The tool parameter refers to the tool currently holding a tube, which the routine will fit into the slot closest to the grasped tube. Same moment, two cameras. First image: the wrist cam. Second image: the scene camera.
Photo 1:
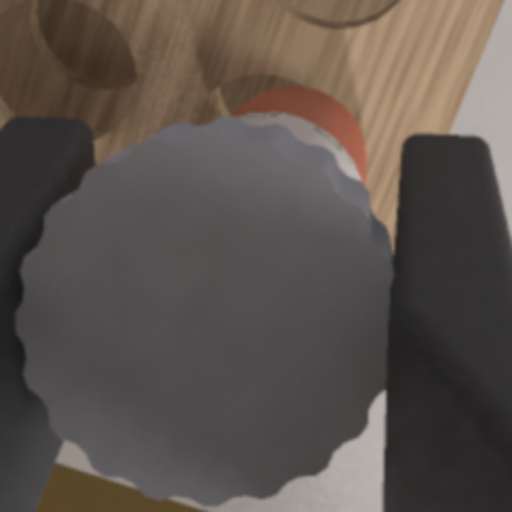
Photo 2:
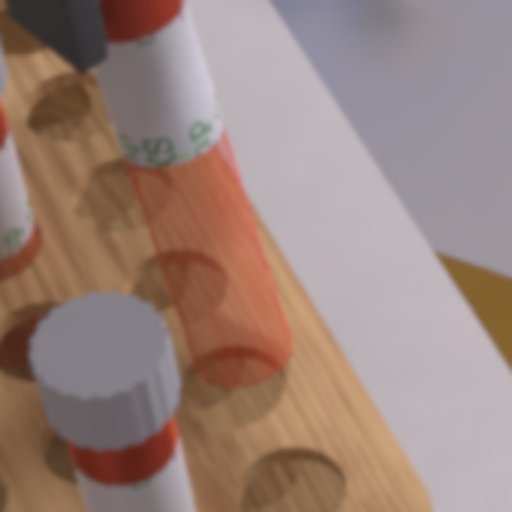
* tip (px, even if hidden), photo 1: [294, 157]
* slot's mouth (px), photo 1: [264, 147]
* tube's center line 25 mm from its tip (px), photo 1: [284, 176]
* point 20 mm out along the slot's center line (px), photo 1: [247, 198]
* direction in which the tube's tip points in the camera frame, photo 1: [-0.06, -0.15, 0.99]
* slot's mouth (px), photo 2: [232, 386]
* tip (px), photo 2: [245, 360]
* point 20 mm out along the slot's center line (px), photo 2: [219, 322]
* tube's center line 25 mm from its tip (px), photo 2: [213, 262]
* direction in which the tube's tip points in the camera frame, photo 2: [0.19, 0.74, 0.65]
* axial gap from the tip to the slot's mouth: 4 mm
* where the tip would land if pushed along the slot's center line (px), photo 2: [248, 372]
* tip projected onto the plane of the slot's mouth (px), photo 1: [297, 147]

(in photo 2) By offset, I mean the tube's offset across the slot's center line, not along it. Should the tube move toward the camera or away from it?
toward

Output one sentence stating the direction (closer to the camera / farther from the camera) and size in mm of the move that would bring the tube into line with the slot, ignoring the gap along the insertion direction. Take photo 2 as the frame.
Move it 3 mm closer to the camera.

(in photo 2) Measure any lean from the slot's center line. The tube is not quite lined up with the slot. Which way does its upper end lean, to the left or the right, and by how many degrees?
To the left, 6°

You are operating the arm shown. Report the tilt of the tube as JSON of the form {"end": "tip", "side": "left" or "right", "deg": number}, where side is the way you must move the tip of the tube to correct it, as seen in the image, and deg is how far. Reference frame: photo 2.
{"end": "tip", "side": "left", "deg": 6}

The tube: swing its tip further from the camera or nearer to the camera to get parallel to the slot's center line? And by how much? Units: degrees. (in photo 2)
further, 13°

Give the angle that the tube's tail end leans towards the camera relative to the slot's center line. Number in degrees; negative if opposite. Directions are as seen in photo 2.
-13
